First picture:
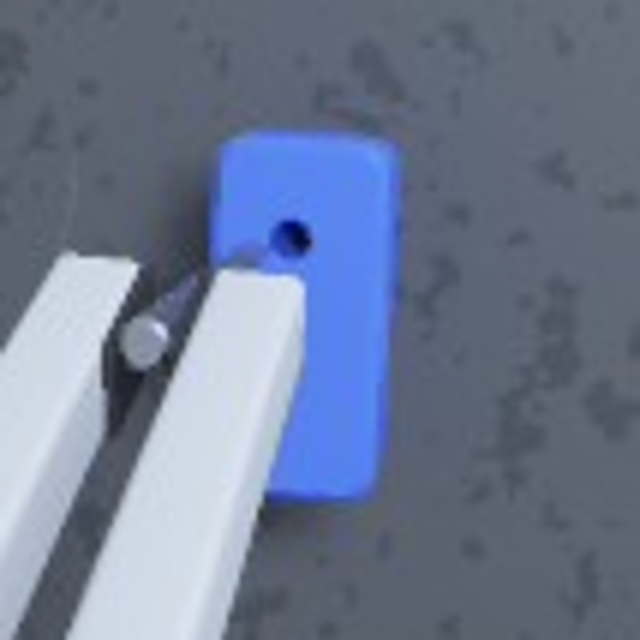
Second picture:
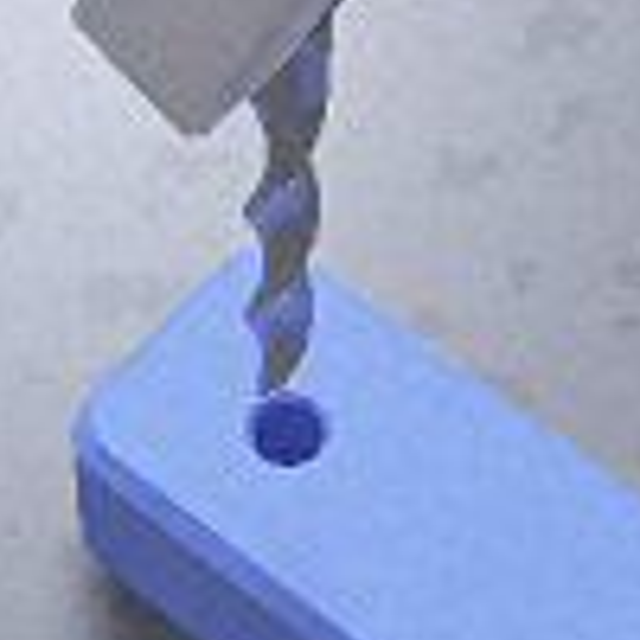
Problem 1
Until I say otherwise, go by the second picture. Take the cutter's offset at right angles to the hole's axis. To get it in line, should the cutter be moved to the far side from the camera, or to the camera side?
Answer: To the far side from the camera, 2.3 mm.
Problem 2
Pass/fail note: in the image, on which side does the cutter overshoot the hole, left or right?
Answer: Left
